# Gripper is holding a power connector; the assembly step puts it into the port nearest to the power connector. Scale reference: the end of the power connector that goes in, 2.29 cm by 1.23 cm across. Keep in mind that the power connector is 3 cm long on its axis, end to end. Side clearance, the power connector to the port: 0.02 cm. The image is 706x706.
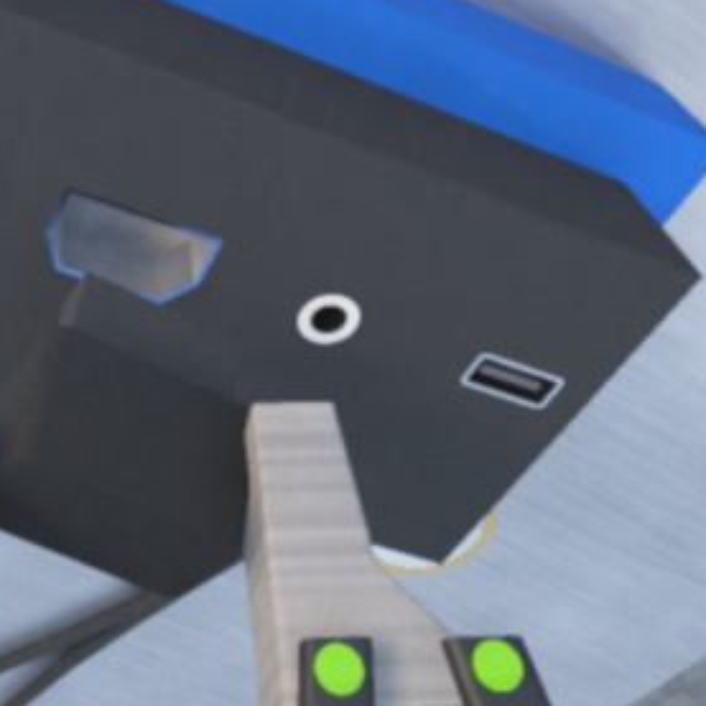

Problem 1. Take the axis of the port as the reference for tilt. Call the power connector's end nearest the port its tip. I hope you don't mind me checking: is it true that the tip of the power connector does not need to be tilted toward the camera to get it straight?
Yes

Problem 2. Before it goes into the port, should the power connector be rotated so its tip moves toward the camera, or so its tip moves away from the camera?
It should be rotated so its tip moves away from the camera.

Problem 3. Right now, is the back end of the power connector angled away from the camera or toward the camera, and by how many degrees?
Away from the camera, 12 degrees

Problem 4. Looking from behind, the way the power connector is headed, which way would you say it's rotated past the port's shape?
Clockwise.

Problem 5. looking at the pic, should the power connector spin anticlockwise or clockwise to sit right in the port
anticlockwise

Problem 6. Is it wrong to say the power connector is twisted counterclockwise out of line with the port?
Yes

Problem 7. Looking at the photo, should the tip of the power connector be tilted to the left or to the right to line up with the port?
To the left.

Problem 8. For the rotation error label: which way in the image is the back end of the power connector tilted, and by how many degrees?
Left, 13°

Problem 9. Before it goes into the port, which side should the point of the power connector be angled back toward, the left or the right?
It should be angled back toward the left.

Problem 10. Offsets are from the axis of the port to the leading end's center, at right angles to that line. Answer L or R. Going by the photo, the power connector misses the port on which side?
R

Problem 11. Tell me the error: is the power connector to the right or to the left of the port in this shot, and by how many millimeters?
To the right, 2 millimeters
